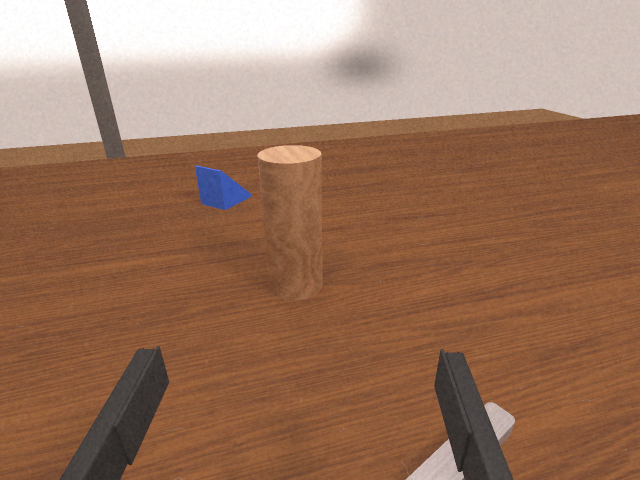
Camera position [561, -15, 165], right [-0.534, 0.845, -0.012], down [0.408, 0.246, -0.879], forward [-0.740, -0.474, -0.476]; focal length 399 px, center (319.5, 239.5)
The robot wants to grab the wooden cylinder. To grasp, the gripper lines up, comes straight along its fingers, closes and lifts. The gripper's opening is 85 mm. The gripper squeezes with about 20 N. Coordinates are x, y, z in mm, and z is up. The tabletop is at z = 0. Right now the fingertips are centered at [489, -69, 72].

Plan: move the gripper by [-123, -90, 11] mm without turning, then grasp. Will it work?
Yes.

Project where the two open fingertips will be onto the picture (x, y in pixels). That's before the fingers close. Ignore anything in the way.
[226, 172] and [360, 172]

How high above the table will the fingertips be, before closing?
83 mm

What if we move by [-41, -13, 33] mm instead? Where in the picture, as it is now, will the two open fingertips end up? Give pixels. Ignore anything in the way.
[214, 213] and [448, 213]

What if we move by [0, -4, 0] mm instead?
[157, 359] and [425, 363]

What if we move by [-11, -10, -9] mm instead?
[177, 352] and [416, 354]

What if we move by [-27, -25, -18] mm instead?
[187, 331] and [392, 333]

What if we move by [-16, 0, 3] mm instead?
[201, 329] and [452, 332]

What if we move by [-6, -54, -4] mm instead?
[89, 307] and [304, 309]

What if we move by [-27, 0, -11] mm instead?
[229, 340] and [456, 342]
